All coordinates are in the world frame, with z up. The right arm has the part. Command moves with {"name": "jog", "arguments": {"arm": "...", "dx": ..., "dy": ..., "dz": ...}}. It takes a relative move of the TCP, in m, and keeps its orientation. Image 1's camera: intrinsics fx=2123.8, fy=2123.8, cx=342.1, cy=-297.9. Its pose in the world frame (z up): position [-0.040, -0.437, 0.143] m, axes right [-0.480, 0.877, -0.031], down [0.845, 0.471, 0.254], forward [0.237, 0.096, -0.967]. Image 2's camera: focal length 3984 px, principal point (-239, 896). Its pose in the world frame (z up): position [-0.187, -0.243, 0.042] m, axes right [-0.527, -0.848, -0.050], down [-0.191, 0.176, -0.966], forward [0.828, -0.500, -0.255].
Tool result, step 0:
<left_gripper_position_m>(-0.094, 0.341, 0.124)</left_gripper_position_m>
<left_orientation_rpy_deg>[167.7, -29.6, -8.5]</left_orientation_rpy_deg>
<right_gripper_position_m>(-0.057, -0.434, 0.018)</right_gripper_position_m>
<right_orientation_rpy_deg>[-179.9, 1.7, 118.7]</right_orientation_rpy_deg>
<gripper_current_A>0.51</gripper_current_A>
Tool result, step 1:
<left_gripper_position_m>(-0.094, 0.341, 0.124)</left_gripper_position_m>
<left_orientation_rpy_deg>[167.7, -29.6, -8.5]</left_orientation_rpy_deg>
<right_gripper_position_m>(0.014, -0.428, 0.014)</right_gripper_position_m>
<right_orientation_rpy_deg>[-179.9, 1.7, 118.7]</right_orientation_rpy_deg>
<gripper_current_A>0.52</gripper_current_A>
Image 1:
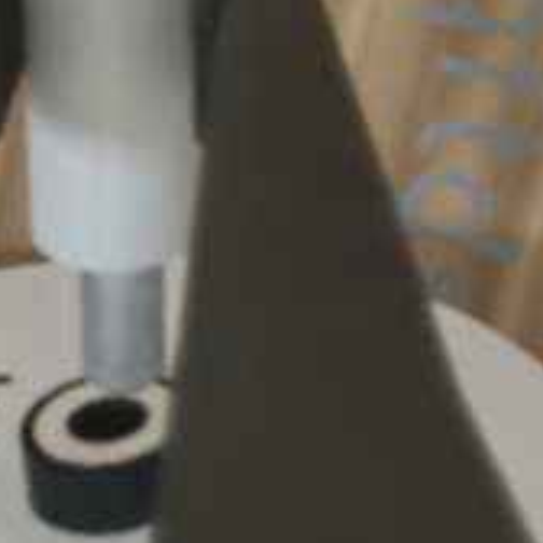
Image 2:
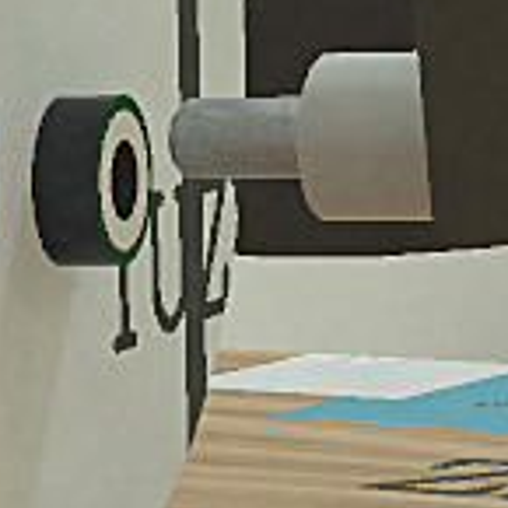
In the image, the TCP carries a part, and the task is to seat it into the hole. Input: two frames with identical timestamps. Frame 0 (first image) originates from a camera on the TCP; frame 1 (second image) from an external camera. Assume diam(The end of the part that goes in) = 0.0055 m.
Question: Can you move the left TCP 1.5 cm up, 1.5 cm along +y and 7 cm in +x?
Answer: {"name": "jog", "arguments": {"arm": "left", "dx": 0.070, "dy": 0.015, "dz": 0.015}}
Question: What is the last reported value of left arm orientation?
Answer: [167.7, -29.6, -8.5]
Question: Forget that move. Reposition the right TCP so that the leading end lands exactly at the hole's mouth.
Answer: {"name": "jog", "arguments": {"arm": "right", "dx": 0.005, "dy": 0.001, "dz": -0.003}}
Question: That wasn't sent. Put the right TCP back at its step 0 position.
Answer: {"name": "jog", "arguments": {"arm": "right", "dx": -0.071, "dy": -0.006, "dz": 0.004}}
